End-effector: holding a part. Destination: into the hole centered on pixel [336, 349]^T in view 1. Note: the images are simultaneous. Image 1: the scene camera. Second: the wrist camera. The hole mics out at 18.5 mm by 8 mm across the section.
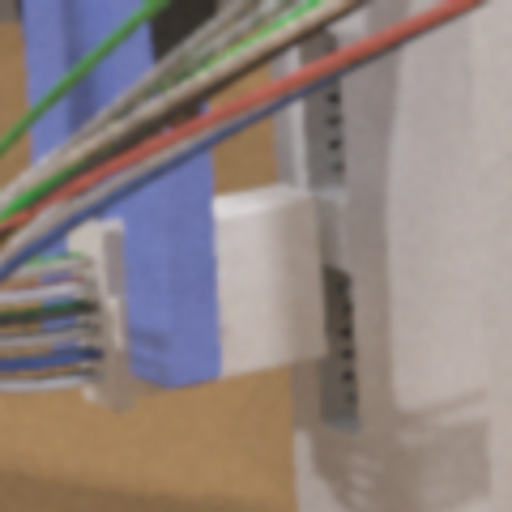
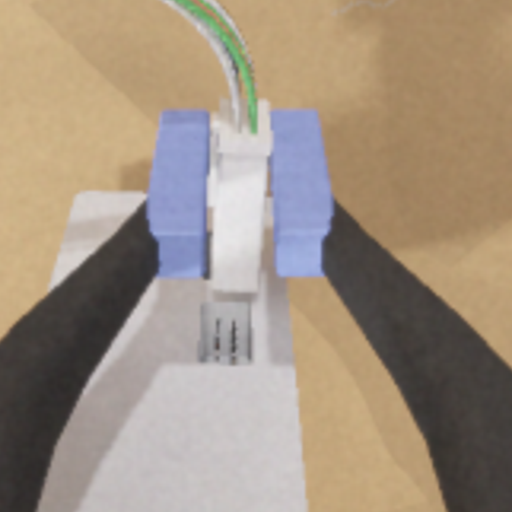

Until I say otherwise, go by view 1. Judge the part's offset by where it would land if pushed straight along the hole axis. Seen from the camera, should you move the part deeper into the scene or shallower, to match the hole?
Deeper
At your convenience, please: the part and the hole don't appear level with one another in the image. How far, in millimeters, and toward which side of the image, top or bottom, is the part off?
Toward the top, 9 mm
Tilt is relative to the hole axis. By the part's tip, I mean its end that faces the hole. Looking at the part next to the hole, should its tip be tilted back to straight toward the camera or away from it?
Its tip should be tilted back away from the camera.
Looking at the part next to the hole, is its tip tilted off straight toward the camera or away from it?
Its tip is tilted off toward the camera.
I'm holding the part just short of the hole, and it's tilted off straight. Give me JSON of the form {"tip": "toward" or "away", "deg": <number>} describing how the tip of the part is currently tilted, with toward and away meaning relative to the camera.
{"tip": "toward", "deg": 2}
